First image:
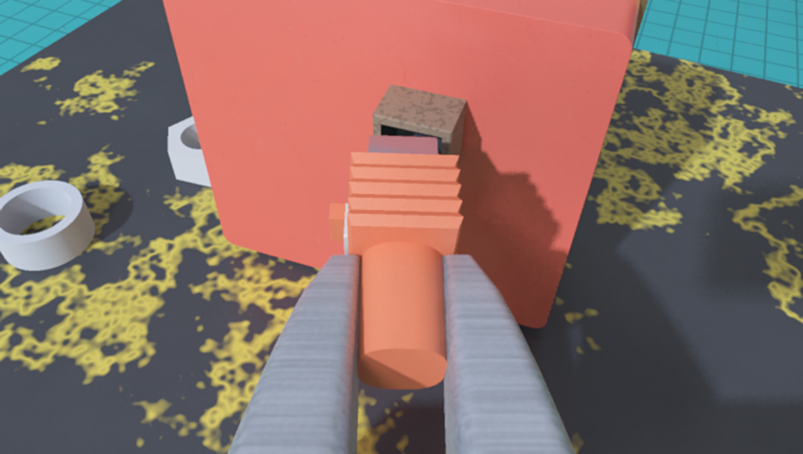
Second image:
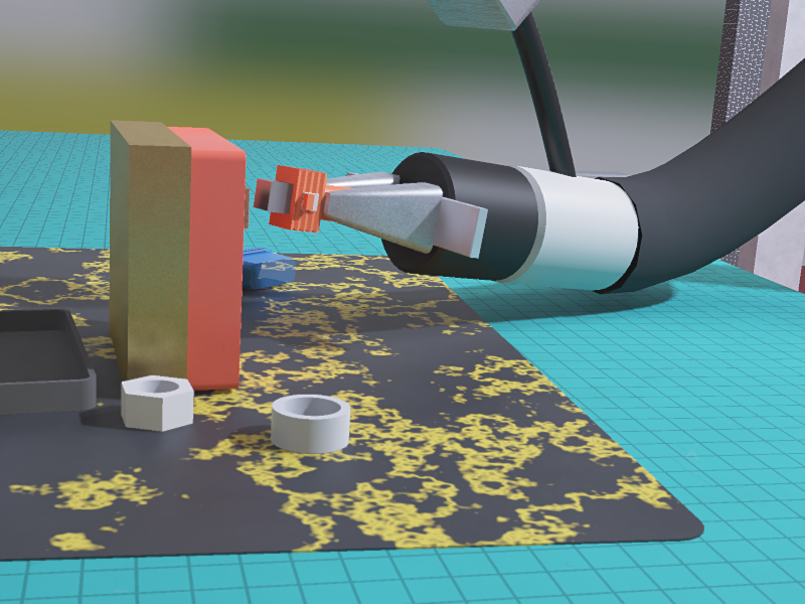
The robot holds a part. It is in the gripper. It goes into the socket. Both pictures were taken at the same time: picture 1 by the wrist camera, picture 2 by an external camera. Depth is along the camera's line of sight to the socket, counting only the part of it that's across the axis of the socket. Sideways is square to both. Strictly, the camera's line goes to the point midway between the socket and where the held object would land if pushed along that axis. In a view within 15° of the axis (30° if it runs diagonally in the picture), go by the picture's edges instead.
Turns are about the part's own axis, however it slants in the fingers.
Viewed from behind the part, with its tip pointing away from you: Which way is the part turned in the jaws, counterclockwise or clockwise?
clockwise
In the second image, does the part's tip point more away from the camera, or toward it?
toward
